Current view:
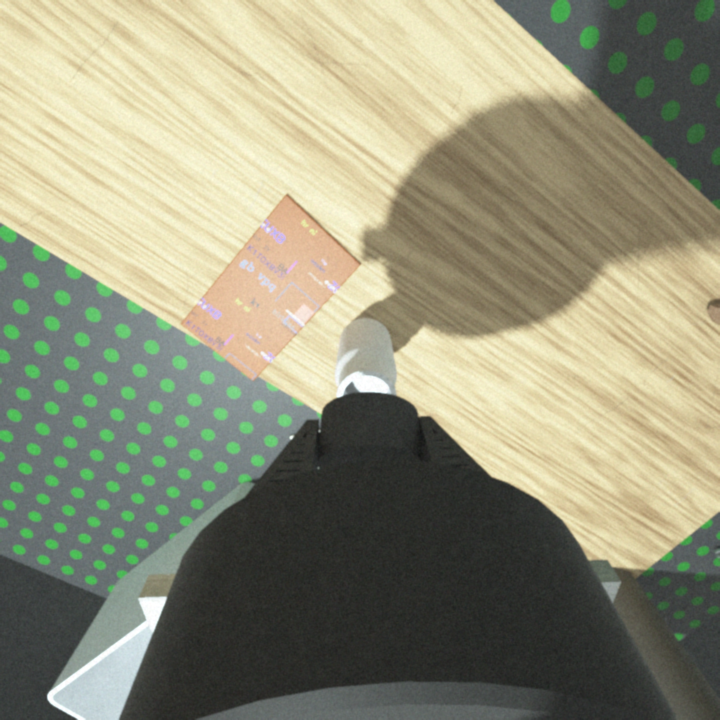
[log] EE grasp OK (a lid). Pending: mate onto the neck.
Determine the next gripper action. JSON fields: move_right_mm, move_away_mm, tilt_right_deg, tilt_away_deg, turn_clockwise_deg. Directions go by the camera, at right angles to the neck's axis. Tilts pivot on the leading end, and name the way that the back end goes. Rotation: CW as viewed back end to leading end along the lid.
{"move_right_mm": -0.8, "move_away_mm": 16.8, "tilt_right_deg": 2, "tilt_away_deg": -34, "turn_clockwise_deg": 0}
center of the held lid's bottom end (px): (369, 415)
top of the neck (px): (366, 398)
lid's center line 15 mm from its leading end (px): (369, 458)
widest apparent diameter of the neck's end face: 58 px
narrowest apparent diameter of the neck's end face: 51 px
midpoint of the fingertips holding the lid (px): (368, 429)
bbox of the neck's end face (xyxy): [338, 372, 395, 423]
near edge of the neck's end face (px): (365, 372)
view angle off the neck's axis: 26.8°
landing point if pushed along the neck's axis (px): (367, 363)
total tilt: 33.9°
